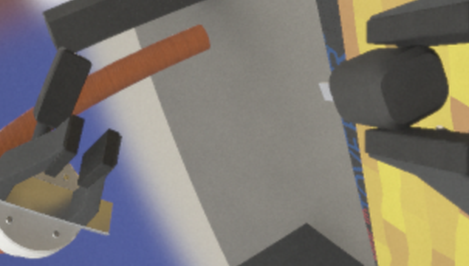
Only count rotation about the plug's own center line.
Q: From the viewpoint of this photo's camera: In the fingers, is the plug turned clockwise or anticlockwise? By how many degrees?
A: 23.7° anticlockwise
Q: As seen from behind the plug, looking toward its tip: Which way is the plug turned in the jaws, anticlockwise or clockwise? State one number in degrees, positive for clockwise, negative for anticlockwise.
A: -23.7
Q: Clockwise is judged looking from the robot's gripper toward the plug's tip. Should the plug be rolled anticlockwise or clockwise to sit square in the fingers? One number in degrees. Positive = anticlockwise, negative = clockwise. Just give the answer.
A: -23.7
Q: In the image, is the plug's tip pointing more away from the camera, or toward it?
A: away
